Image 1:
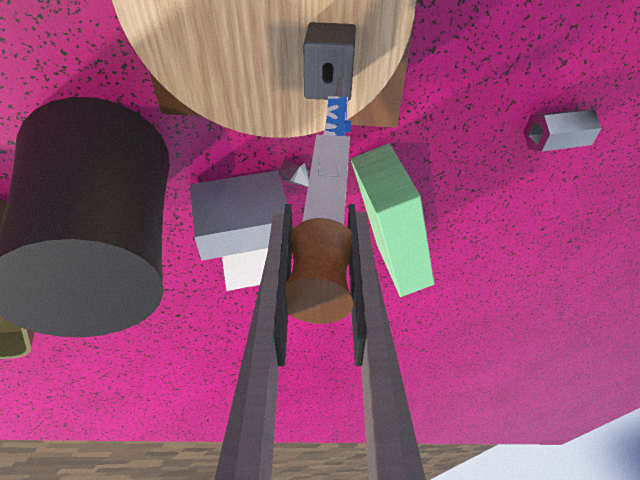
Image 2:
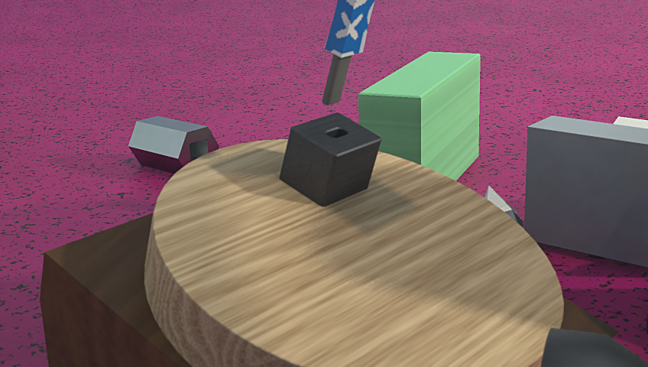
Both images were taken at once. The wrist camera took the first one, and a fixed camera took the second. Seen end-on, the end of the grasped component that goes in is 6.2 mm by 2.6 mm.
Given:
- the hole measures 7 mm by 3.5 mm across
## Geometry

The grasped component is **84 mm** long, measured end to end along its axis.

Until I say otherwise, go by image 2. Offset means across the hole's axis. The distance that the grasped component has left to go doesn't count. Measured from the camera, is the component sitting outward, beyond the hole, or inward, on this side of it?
Outward
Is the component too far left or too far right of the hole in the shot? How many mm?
Left, 3.6 mm
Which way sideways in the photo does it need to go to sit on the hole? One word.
right
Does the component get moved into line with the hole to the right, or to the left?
right
